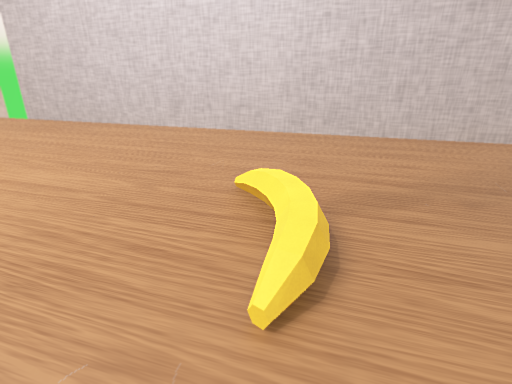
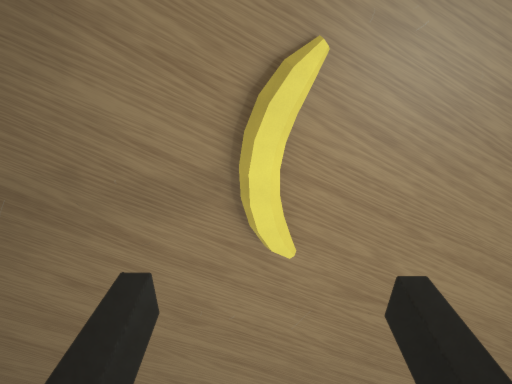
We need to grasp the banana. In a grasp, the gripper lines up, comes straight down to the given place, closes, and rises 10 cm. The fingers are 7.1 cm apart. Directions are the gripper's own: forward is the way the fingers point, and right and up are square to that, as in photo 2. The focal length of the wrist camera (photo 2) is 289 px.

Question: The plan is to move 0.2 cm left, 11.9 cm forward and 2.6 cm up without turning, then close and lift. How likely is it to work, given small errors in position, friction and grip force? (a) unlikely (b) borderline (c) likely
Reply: c

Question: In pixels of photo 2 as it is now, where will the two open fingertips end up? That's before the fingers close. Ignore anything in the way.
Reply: (206, 117) and (319, 118)

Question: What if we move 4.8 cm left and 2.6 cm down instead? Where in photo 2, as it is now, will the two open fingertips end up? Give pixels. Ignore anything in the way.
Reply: (26, 346) and (232, 349)

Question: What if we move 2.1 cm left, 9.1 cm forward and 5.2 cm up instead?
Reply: (155, 77) and (297, 79)

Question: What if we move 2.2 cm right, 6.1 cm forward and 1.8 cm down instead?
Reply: (240, 228) and (377, 230)

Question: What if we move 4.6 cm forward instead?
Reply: (187, 214) and (347, 216)

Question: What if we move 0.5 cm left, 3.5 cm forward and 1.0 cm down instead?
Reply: (174, 246) and (340, 249)

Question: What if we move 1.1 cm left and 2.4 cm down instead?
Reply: (134, 345) and (342, 348)
